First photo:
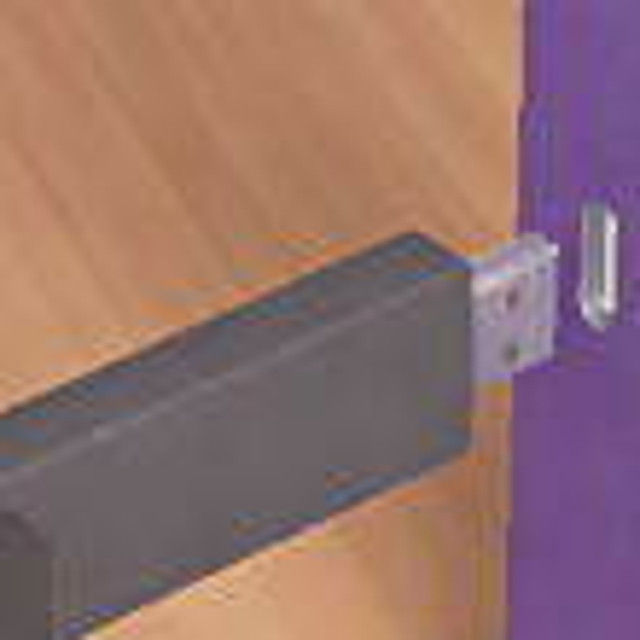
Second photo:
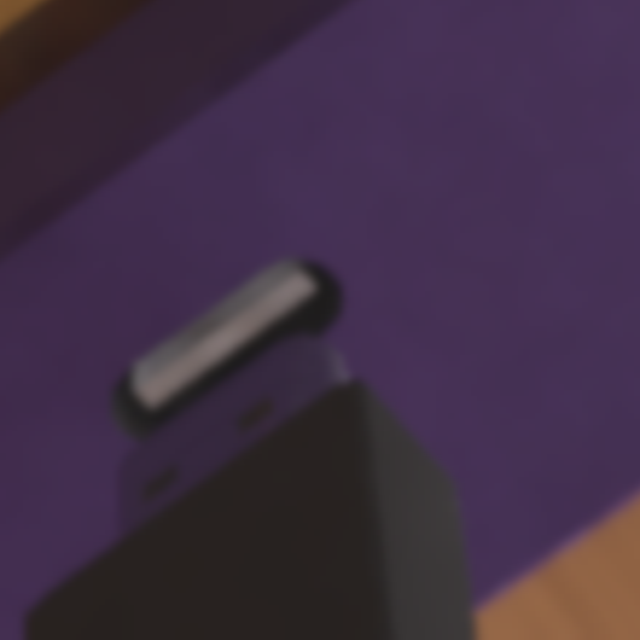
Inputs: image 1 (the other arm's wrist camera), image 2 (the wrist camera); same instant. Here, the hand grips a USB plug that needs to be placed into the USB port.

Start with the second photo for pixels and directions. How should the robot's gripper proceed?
It's lined up and straight, so slide it straight in.
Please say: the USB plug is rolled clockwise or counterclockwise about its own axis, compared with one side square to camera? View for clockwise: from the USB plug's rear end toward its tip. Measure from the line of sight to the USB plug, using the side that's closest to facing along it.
Counterclockwise
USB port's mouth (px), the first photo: (598, 267)
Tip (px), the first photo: (543, 294)
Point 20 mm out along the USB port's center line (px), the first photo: (319, 396)
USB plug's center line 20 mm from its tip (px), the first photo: (258, 425)
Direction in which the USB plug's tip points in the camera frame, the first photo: [0.83, -0.32, 0.45]
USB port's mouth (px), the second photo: (226, 352)
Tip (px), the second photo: (229, 420)
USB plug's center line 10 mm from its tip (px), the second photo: (241, 600)
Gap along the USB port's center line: 4.1 mm
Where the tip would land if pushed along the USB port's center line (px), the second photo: (224, 353)
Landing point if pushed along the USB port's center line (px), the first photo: (598, 268)
